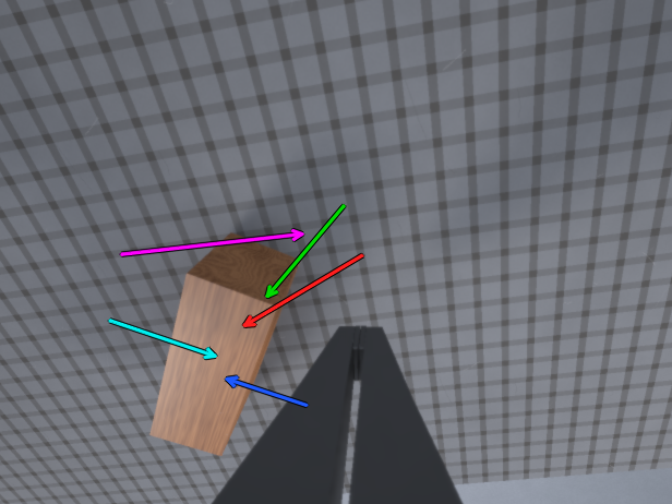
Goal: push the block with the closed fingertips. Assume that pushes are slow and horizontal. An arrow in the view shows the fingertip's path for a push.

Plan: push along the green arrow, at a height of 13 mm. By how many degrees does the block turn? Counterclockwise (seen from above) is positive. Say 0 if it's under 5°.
0
